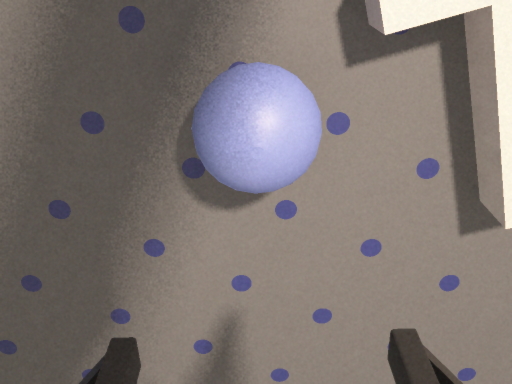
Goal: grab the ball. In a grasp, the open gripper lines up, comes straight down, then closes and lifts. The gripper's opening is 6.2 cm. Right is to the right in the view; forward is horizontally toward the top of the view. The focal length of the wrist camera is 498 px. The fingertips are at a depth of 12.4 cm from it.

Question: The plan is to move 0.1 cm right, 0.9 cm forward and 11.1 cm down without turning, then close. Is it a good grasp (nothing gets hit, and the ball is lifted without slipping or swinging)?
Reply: Yes

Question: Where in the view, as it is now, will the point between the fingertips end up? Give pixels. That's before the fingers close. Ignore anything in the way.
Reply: [260, 150]

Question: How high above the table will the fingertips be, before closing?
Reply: 2.9 cm

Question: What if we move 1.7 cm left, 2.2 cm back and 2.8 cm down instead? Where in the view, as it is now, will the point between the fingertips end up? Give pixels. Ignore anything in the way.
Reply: [206, 337]

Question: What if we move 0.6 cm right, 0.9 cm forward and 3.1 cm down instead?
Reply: [281, 249]
